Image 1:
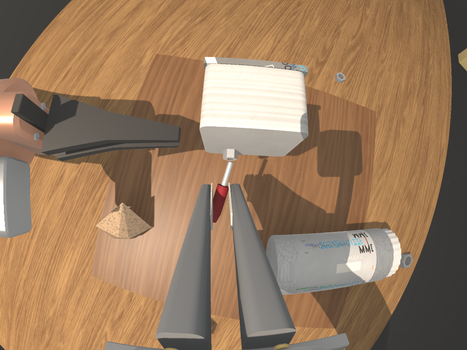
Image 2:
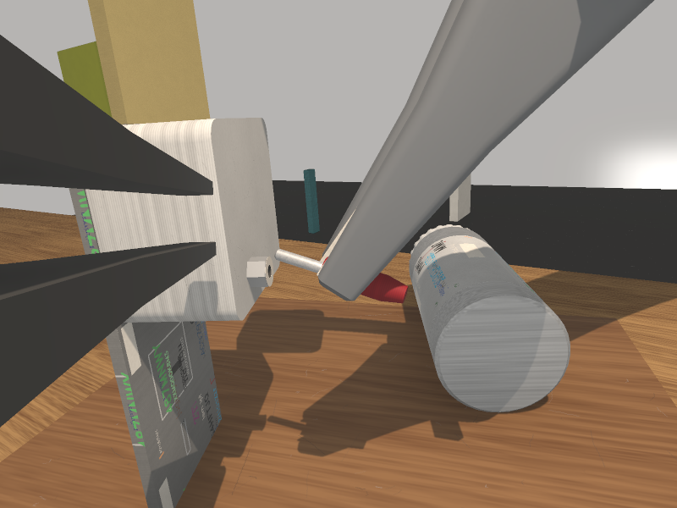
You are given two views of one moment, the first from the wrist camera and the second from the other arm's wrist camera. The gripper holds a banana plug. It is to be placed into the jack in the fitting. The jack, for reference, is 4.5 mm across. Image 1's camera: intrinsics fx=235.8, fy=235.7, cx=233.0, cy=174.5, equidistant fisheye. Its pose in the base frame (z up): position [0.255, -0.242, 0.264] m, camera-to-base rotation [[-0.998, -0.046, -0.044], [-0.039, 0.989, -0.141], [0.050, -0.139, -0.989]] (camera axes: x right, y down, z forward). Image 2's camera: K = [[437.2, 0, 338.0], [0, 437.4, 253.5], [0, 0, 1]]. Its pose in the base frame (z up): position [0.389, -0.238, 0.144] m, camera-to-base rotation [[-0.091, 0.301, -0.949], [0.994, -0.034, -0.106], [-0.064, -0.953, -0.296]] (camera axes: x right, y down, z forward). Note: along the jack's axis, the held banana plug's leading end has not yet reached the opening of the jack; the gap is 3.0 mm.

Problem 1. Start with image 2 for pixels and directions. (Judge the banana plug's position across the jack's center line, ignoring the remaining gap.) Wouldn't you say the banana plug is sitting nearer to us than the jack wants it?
Yes

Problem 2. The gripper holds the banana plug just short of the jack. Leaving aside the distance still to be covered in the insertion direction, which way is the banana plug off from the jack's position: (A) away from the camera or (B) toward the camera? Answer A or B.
B

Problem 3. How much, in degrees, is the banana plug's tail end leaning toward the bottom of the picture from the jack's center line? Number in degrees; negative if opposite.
18

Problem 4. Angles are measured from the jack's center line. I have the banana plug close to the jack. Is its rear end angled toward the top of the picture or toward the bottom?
Bottom

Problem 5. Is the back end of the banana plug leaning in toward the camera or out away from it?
toward

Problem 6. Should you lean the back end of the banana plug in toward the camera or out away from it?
away

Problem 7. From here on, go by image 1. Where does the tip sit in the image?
[231, 161]

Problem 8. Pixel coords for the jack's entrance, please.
[230, 159]

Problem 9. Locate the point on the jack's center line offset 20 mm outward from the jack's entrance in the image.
[229, 186]

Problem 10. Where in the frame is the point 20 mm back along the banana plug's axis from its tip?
[222, 188]

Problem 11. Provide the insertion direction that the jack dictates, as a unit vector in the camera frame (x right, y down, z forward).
[0.04, -0.99, 0.14]

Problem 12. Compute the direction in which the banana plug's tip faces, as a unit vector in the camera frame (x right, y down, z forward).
[0.30, -0.95, -0.10]

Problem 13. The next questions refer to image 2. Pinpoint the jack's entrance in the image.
[269, 271]

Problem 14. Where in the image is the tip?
[276, 253]

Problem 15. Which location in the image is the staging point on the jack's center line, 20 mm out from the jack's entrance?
[326, 269]

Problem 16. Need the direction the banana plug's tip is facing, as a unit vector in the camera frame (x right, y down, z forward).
[-0.92, -0.28, 0.26]

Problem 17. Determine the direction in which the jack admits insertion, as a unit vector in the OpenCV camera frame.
[-0.99, 0.03, 0.11]

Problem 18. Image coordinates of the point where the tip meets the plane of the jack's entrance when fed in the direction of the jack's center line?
[267, 254]

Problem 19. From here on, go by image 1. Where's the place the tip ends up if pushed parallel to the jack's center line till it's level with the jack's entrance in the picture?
[231, 157]
